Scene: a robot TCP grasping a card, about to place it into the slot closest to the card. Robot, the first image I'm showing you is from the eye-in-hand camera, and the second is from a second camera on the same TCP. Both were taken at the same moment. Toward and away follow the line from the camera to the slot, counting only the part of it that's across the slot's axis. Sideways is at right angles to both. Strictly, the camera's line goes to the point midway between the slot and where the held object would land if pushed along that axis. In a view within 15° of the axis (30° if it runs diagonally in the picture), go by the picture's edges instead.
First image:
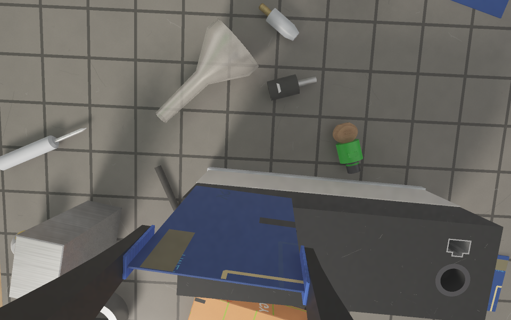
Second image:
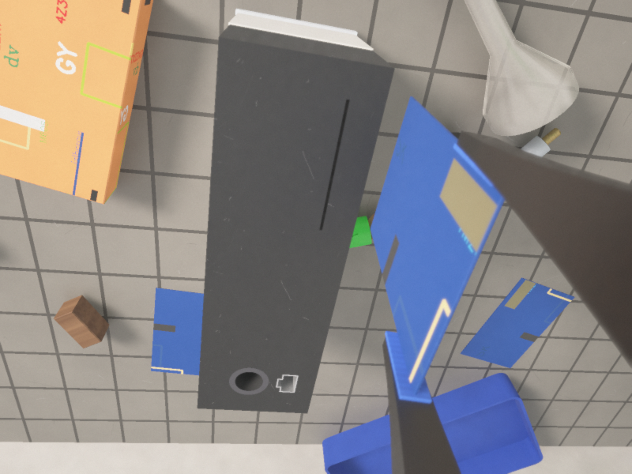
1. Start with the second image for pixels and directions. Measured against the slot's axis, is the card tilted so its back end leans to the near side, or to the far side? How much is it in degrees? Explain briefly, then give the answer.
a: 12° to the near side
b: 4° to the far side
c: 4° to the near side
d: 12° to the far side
If it were straight, the card would be seen about 26° from end-on
It's seen about 22° from end-on
Its back end leans 26 - 22 = 4° to the near side, so its tip points to the far side
So: c
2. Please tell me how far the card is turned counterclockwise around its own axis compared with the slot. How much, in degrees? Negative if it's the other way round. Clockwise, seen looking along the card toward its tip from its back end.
-2
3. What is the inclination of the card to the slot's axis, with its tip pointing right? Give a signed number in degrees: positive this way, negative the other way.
2
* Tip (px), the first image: (243, 192)
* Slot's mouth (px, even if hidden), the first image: (249, 227)
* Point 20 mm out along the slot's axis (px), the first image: (248, 240)
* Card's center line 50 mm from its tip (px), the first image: (231, 229)
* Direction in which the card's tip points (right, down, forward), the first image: [0.05, -0.20, 0.98]
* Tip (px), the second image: (389, 167)
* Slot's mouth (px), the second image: (333, 170)
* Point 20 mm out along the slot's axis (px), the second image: (339, 192)
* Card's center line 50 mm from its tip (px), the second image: (418, 227)
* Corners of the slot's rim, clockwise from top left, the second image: (345, 102), (349, 102), (322, 228), (319, 227)
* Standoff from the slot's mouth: 3.0 mm
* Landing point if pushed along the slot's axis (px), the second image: (388, 164)
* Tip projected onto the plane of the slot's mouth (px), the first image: (243, 191)
